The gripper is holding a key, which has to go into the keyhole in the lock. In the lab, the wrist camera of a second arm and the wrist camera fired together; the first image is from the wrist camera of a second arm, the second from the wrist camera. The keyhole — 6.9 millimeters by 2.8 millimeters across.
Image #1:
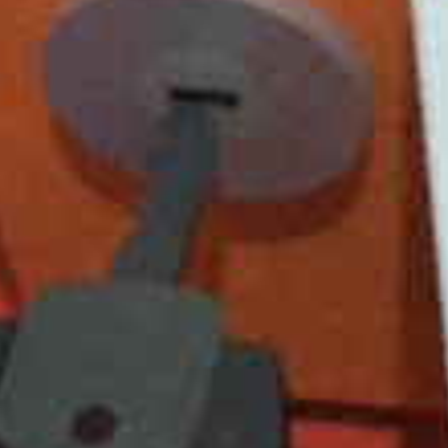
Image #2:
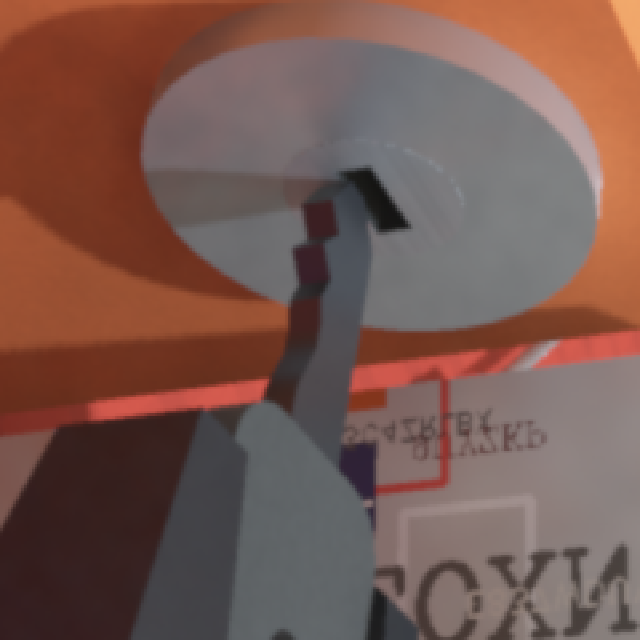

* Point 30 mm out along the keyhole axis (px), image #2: [311, 584]
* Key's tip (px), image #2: [342, 193]
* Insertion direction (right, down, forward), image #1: [0.14, -0.78, 0.62]
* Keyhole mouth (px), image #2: [374, 200]
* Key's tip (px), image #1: [191, 109]
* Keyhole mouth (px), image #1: [203, 98]
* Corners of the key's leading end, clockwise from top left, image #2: [320, 186], [351, 181], [364, 199], [333, 204]
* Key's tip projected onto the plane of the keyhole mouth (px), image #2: [342, 191]

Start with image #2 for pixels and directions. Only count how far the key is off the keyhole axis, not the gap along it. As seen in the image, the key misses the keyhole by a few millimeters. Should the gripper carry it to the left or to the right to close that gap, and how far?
To the right, 2.2 mm

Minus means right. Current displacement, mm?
2.2 mm
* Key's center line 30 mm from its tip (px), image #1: [114, 378]
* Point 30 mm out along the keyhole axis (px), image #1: [126, 367]
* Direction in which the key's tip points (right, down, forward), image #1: [0.14, -0.78, 0.61]
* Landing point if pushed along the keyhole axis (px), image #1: [192, 108]
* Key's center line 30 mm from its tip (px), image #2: [274, 579]
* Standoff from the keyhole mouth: 0.2 mm

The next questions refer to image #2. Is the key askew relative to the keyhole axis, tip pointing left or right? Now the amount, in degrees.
Right, 0.1°

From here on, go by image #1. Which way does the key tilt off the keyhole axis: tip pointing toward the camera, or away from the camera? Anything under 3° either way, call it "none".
none
